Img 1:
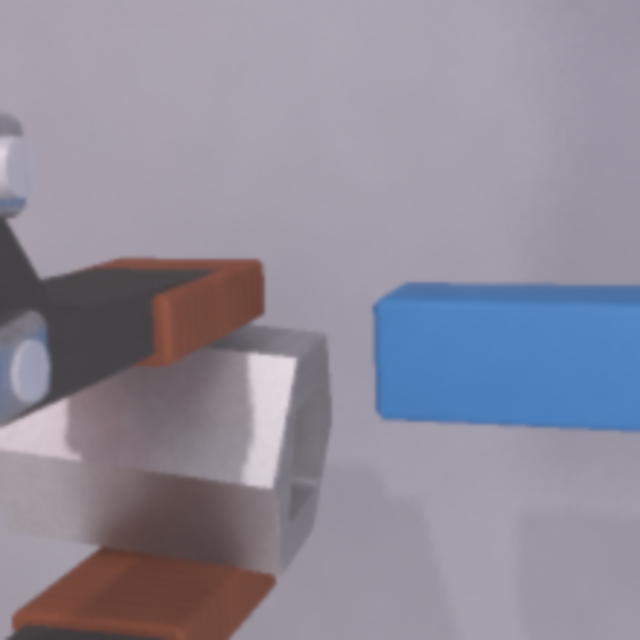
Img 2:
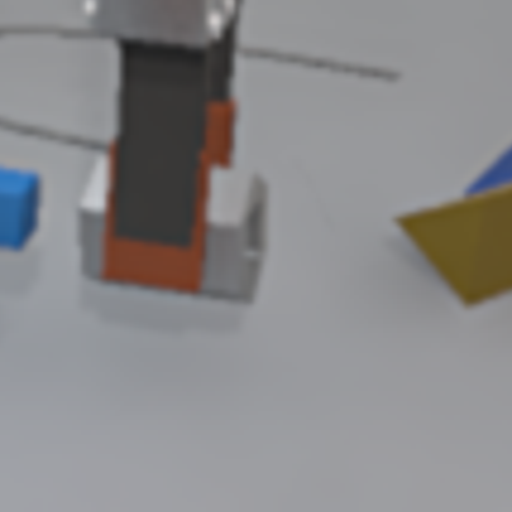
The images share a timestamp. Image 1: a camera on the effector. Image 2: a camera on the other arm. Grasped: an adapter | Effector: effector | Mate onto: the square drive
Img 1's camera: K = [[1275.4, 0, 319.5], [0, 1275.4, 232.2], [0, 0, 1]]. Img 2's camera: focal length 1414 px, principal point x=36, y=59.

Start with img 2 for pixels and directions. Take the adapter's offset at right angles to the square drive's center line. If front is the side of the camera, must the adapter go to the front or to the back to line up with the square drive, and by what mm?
To the front, 14 mm.
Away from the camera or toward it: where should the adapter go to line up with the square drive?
Toward it
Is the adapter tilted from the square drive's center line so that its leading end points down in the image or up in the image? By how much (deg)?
2° down
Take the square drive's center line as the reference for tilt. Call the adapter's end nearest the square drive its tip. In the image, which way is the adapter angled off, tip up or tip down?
Tip down
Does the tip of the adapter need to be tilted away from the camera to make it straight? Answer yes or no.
no
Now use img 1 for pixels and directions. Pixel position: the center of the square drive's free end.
x=387, y=348
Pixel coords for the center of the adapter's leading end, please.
x=306, y=450
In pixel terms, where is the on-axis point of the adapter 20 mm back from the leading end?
x=141, y=427
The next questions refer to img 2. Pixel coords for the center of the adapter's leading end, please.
x=99, y=220
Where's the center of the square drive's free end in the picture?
x=32, y=212
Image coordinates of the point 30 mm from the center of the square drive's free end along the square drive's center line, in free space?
x=178, y=235
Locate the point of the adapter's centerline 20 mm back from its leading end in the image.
x=191, y=231
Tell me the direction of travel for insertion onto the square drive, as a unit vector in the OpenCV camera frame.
[-0.96, -0.12, 0.25]
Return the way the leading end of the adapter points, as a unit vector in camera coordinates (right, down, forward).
[-0.93, -0.07, 0.37]
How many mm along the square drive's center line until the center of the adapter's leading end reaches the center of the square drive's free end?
11 mm
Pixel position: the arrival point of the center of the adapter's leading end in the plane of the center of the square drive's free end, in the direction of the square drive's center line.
x=48, y=212
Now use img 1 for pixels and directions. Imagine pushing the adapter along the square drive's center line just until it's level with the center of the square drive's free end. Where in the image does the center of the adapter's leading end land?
x=402, y=455
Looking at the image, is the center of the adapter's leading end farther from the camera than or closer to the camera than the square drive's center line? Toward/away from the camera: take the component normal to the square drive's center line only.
farther
